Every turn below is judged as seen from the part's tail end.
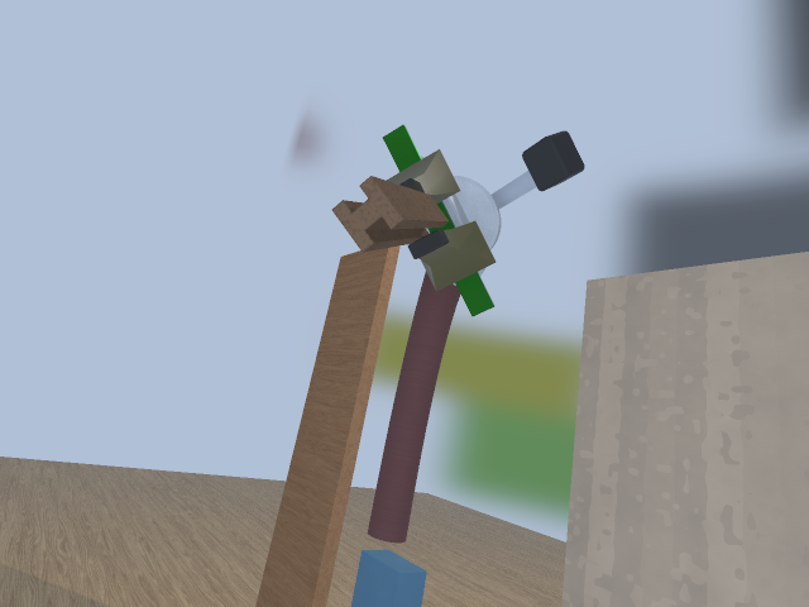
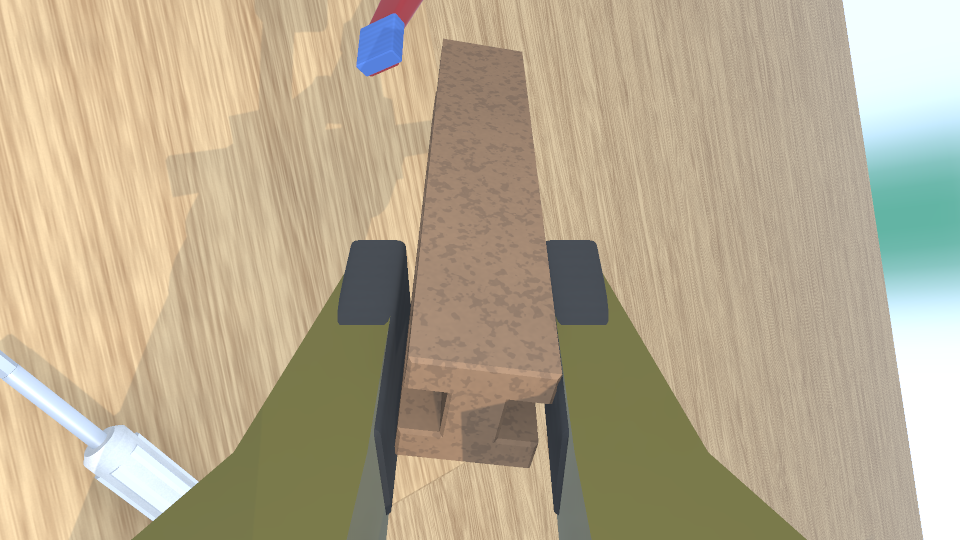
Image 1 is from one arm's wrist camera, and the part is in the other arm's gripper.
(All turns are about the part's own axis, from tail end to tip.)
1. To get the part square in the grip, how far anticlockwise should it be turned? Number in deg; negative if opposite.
+9.7
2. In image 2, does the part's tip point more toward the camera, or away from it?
away
